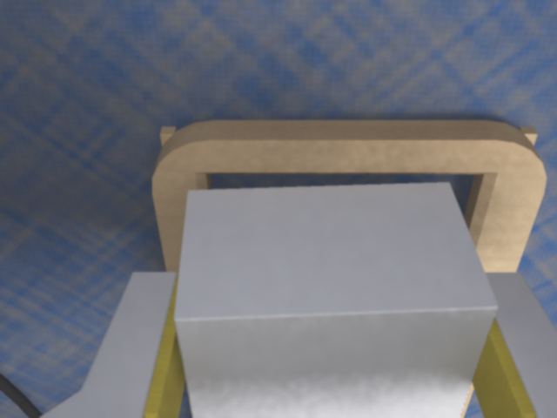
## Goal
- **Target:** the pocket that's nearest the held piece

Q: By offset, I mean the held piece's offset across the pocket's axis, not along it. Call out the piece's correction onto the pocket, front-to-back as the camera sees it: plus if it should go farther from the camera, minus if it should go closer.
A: +3.8 mm
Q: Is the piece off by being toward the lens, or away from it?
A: Toward the lens, 3.8 mm.
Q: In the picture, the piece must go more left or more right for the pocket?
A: More right
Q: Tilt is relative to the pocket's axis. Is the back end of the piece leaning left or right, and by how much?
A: Right, 3°
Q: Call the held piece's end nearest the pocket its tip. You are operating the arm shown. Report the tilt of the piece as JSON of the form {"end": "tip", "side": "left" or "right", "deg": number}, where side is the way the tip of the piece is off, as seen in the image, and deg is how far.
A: {"end": "tip", "side": "left", "deg": 3}
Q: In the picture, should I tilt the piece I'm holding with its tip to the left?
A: No
